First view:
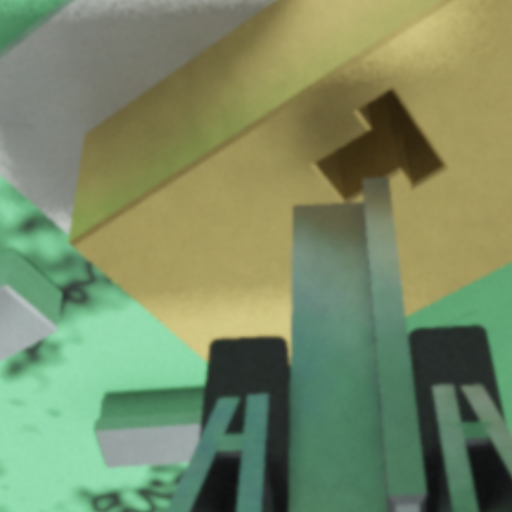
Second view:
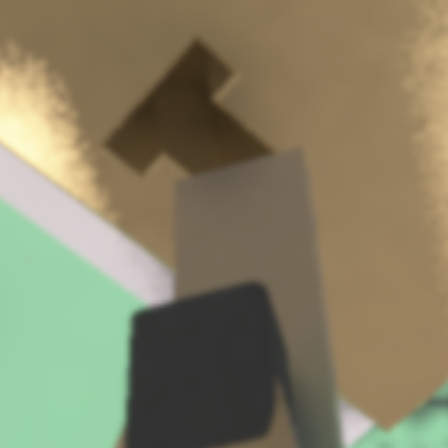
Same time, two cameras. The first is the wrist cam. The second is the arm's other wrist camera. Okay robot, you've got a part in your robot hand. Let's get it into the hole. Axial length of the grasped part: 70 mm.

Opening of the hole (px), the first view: (373, 158)
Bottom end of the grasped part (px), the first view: (341, 219)
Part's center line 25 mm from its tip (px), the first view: (346, 311)
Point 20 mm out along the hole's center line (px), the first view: (386, 231)
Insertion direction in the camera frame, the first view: [-0.08, -0.77, 0.63]
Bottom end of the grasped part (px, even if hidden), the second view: (254, 215)
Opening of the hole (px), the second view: (202, 140)
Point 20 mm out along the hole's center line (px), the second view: (216, 214)
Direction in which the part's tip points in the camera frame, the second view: [-0.03, -0.72, 0.70]
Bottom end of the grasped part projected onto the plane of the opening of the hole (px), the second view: (245, 176)
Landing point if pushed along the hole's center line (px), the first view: (336, 180)
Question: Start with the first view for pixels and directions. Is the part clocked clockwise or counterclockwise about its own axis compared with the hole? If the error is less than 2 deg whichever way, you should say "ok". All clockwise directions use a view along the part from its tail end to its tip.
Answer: Clockwise
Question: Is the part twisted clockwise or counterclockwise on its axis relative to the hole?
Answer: Clockwise
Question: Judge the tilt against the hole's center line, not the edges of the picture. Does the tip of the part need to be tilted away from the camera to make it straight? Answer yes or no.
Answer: no
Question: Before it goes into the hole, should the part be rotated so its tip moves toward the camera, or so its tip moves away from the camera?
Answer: It should be rotated so its tip moves toward the camera.
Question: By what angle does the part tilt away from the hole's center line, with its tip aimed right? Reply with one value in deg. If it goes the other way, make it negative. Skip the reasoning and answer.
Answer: 2
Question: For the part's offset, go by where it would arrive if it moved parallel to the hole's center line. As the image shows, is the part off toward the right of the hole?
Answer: No
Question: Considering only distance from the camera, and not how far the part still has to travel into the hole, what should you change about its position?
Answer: Move it closer to the camera
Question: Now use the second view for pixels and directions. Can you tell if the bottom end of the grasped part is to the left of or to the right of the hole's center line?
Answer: Right
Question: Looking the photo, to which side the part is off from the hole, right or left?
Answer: Right
